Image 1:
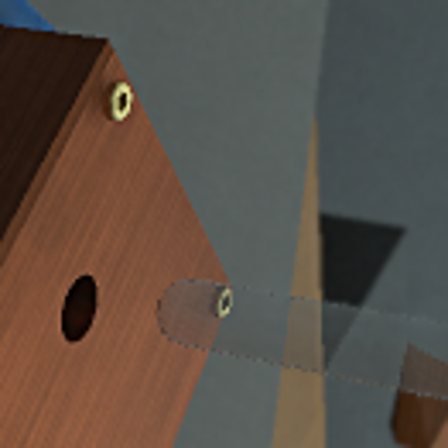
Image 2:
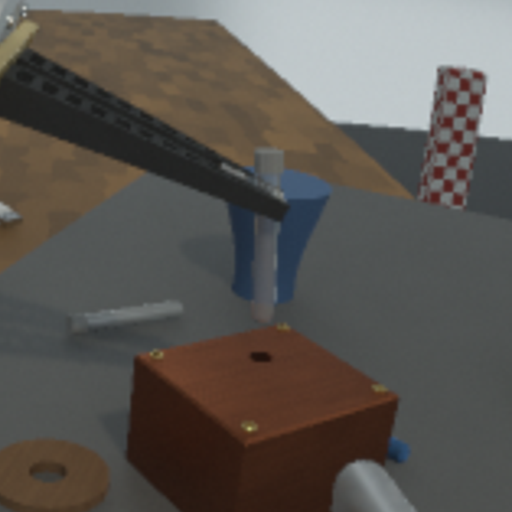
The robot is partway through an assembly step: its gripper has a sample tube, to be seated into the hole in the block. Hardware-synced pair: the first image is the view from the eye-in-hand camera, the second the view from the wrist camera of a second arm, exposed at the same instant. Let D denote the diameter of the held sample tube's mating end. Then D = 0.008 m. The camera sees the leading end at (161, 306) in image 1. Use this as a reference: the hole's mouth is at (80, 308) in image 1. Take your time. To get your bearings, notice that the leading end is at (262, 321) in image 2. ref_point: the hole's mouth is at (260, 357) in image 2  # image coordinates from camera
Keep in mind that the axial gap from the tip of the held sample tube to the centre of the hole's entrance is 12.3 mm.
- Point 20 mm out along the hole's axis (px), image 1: (222, 339)
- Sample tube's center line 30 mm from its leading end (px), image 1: (389, 350)
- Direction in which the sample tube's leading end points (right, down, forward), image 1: [-0.90, -0.09, 0.42]
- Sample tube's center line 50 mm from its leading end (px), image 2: (268, 182)
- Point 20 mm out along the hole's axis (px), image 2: (268, 305)
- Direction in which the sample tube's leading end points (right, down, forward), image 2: [0.01, 0.93, 0.36]
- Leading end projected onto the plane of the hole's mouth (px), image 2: (257, 352)
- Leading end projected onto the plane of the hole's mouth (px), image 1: (75, 288)

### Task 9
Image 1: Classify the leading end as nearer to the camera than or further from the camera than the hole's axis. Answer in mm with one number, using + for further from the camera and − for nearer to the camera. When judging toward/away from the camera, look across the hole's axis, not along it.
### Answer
-2

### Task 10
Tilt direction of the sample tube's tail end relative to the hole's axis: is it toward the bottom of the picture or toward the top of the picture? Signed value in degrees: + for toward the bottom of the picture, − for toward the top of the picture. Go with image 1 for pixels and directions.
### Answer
-1

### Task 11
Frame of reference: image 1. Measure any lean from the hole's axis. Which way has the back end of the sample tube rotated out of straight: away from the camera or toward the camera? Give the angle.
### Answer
Toward the camera, 6°

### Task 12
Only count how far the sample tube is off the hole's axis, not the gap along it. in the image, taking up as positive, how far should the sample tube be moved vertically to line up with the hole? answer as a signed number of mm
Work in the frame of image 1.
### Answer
-2 mm

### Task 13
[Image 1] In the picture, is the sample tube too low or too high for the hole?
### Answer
It's too high in the picture.

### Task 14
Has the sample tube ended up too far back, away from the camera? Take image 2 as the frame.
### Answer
Yes

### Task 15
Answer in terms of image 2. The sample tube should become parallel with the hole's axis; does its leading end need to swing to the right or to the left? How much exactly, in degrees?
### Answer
Left, 5°
